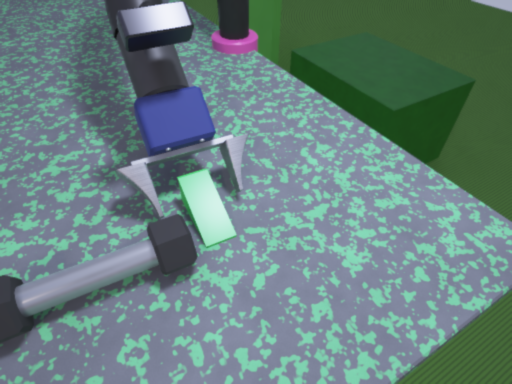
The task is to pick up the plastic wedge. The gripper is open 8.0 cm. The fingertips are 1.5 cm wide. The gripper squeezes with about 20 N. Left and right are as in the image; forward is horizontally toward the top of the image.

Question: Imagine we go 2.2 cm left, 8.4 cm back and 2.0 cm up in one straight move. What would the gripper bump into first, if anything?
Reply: The dumbbell
